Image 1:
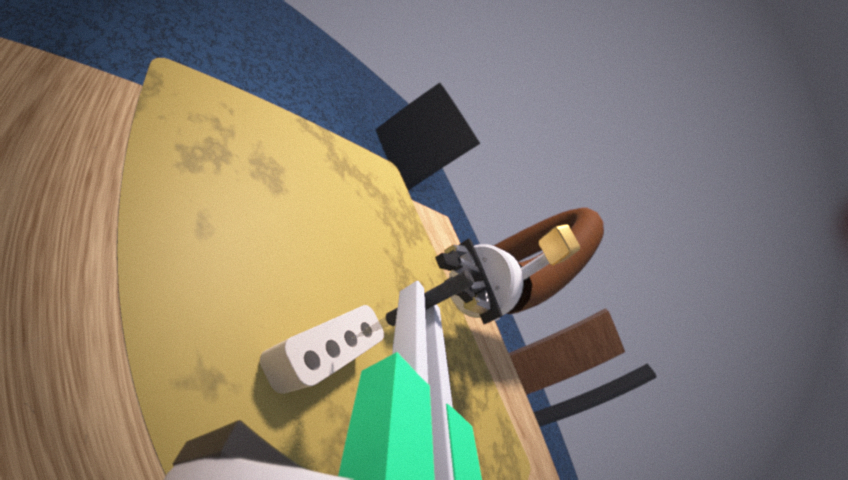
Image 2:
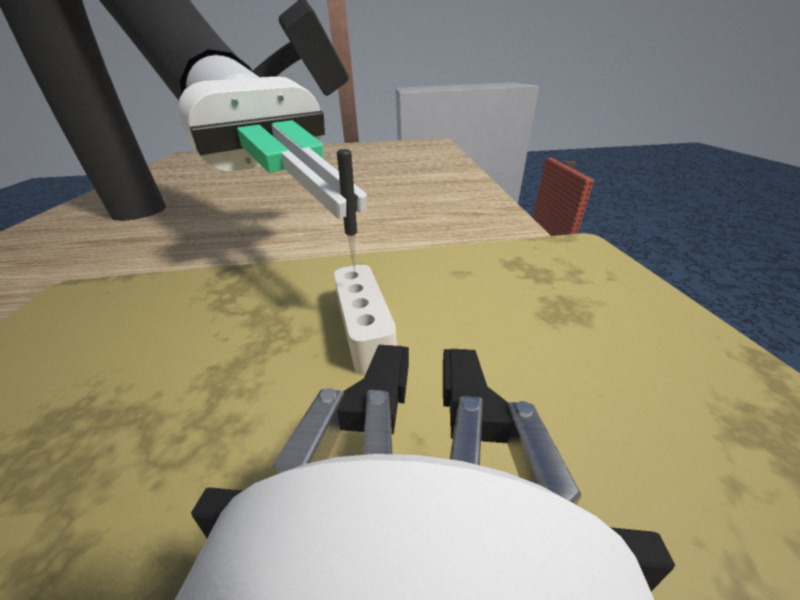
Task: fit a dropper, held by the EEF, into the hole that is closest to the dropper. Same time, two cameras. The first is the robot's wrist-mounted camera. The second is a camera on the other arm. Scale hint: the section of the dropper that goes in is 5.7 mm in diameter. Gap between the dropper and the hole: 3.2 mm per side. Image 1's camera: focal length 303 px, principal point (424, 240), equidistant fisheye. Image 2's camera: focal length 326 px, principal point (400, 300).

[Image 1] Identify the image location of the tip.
(351, 339)

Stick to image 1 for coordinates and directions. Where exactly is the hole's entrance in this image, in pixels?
(333, 348)

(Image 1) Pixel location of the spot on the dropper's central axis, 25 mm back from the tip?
(383, 323)

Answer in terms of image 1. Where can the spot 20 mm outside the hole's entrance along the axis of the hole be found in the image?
(355, 339)

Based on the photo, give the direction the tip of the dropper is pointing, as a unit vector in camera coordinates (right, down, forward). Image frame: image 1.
[-0.81, 0.50, 0.29]

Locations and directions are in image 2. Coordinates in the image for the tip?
(354, 271)

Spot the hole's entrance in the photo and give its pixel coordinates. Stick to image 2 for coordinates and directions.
(355, 288)

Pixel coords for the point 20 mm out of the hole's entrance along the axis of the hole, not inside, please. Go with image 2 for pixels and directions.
(351, 264)

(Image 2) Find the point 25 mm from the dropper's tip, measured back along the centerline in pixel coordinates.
(351, 239)

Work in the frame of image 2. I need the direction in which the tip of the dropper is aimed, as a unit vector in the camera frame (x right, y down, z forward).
[-0.02, 0.77, 0.64]

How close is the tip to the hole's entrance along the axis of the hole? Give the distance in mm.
16 mm

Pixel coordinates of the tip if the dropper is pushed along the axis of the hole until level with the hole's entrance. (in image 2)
(357, 289)

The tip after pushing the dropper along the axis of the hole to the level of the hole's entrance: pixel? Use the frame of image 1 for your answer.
(334, 346)

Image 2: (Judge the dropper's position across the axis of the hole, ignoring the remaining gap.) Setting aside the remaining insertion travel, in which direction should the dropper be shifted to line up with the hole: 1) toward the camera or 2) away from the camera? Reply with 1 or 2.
2

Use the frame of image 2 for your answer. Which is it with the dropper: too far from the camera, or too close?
Too close to the camera, 2 mm.

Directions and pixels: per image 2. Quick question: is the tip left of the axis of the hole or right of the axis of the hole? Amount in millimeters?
1 mm right

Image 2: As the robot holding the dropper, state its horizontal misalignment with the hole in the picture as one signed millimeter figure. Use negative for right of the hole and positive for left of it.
-1 mm

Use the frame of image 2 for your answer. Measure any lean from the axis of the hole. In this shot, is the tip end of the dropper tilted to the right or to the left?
It's tilted to the left.

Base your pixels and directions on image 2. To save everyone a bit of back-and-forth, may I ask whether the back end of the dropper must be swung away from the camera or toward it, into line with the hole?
Away

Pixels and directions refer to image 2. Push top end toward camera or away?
away
